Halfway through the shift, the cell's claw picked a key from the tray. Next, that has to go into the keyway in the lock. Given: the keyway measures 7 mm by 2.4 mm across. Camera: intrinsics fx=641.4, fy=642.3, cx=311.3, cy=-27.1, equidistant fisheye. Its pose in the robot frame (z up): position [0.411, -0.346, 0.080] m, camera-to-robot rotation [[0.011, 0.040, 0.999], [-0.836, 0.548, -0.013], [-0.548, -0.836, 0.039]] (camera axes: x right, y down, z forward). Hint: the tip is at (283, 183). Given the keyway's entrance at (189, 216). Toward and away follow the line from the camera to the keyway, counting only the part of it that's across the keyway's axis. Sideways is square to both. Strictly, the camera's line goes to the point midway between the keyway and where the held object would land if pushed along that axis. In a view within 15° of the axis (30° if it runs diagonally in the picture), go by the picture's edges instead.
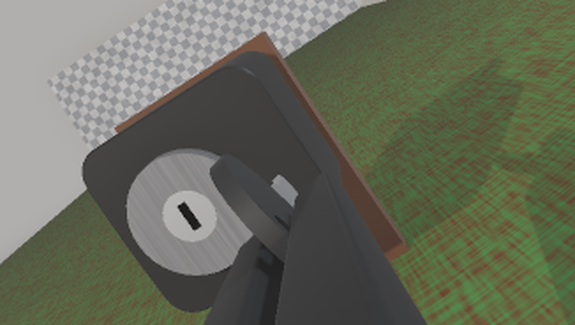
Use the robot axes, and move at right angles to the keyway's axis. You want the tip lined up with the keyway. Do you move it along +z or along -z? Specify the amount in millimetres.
3.2 mm +z

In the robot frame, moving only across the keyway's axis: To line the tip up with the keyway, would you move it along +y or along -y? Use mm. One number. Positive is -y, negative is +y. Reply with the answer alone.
-24.0

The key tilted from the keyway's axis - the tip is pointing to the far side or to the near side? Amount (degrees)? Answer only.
9 degrees to the far side

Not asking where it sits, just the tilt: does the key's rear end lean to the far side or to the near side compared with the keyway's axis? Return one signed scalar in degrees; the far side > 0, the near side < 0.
-9

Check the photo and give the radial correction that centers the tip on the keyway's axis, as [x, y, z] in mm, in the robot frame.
[0.0, 24.0, 3.2]

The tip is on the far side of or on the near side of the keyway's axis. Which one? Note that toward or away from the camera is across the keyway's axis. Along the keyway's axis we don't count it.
near side

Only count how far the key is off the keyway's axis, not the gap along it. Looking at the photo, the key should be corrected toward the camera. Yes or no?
No

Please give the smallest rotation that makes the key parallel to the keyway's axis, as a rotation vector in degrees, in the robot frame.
[0, -6, -7]

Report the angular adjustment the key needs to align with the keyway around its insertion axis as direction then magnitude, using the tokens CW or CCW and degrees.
CW 12

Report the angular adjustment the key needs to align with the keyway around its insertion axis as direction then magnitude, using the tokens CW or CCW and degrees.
CW 12
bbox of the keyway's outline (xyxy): [176, 201, 202, 231]
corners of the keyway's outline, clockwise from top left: (176, 206), (184, 201), (202, 226), (194, 231)
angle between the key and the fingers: 11 degrees
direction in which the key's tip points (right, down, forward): [-0.03, 0.19, 0.98]
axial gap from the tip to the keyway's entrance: 6.3 mm
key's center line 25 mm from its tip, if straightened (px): (275, 223)
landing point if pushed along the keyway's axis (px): (285, 175)
